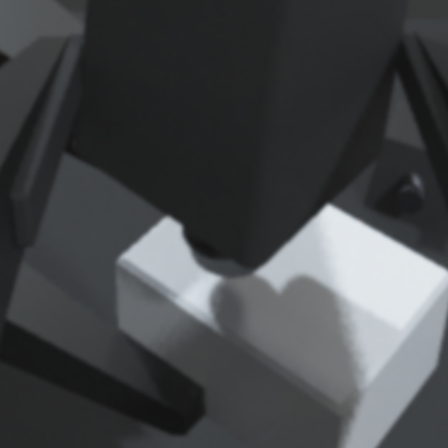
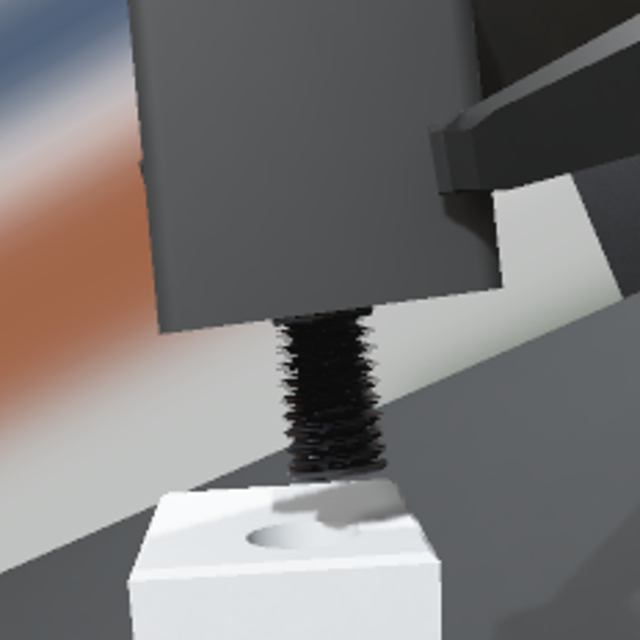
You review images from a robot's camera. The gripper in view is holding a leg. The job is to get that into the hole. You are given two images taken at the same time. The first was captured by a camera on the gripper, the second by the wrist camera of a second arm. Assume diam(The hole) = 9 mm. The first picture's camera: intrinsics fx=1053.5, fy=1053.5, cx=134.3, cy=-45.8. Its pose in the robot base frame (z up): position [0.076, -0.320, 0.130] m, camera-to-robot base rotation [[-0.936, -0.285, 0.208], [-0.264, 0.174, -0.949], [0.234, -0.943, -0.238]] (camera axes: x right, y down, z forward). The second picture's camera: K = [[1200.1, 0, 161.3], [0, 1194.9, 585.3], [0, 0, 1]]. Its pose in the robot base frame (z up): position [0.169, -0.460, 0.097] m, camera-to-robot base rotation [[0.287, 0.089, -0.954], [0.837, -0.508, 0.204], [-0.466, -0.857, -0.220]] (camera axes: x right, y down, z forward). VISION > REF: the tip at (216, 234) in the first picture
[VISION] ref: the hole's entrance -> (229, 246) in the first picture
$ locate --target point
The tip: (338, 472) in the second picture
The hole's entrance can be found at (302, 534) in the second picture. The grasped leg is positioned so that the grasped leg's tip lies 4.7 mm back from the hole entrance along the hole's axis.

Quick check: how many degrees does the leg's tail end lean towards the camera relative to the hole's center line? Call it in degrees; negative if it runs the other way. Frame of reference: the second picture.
-3

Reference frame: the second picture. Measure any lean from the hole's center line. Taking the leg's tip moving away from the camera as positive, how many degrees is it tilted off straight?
-3°

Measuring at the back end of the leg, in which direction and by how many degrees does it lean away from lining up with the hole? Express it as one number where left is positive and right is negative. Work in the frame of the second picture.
+3°

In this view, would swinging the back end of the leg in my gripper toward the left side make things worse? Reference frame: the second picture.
Yes
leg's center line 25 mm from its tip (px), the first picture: (242, 46)
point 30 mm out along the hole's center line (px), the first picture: (238, 28)
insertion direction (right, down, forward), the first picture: [0.02, 0.85, 0.53]
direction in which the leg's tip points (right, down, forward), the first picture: [-0.06, 0.85, 0.53]
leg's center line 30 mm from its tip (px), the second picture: (296, 66)
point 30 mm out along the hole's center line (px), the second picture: (280, 133)
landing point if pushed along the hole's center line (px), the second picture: (340, 530)
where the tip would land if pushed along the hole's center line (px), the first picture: (215, 264)
